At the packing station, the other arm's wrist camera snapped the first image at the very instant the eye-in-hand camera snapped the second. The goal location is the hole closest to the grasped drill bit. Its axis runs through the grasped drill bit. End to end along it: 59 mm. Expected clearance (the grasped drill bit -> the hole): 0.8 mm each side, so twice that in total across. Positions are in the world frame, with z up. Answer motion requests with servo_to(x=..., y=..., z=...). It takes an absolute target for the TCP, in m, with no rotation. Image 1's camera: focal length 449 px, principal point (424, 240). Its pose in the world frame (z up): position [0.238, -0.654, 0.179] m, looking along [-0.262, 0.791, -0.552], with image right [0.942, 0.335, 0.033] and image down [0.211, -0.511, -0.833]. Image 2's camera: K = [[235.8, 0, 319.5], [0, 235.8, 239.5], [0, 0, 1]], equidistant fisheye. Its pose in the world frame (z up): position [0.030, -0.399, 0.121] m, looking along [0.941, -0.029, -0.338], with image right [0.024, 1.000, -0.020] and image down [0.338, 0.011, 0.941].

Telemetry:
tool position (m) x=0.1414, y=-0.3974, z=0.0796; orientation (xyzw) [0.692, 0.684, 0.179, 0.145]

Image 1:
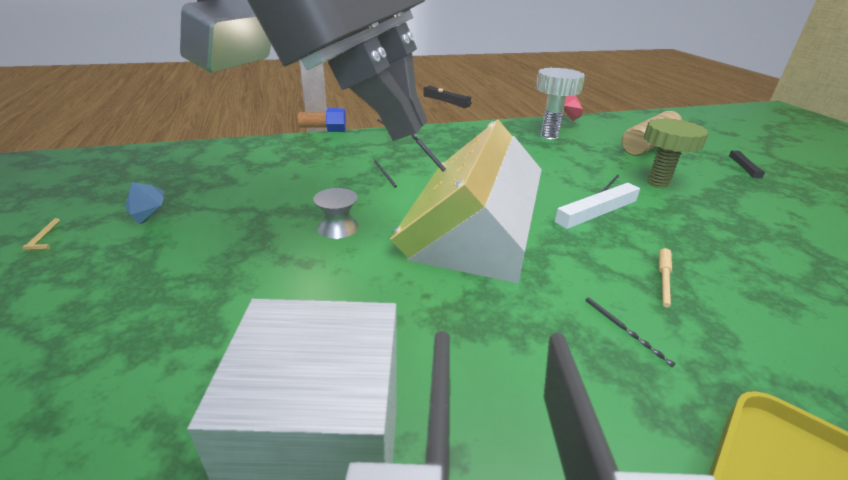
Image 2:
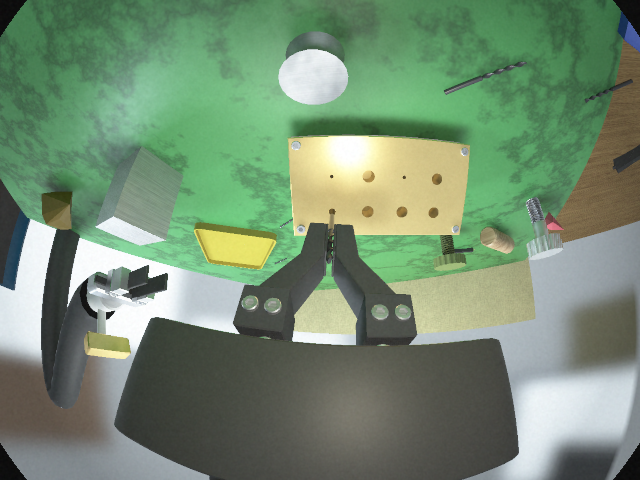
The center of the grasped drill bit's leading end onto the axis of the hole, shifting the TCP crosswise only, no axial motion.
servo_to(x=0.1414, y=-0.3974, z=0.0796)
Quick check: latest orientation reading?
[0.692, 0.684, 0.179, 0.145]
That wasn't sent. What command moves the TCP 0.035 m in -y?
servo_to(x=0.1414, y=-0.4324, z=0.0796)
